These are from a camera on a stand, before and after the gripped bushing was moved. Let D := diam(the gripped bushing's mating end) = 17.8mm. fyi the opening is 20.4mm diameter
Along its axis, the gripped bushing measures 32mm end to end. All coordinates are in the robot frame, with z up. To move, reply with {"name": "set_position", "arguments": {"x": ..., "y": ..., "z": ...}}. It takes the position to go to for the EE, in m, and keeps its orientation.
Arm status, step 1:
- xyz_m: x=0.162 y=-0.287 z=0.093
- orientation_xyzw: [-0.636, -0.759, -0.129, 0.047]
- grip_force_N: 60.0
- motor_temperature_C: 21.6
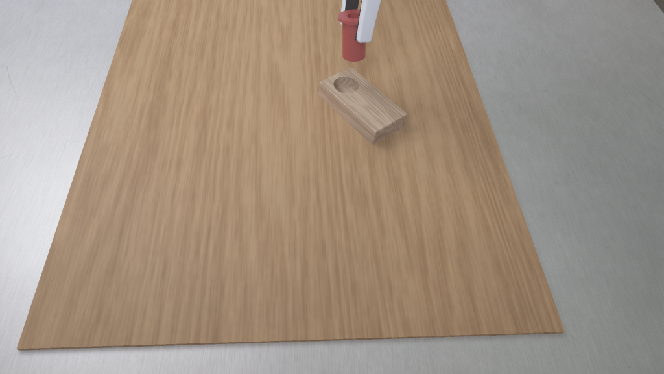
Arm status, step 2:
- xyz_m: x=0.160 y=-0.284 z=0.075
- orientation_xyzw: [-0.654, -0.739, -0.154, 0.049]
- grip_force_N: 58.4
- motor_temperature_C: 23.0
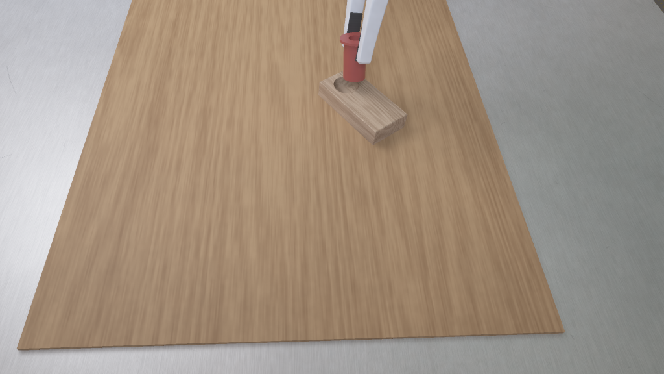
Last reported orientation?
[-0.654, -0.739, -0.154, 0.049]

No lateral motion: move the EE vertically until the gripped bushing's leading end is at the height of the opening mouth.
{"name": "set_position", "arguments": {"x": 0.160, "y": -0.284, "z": 0.067}}
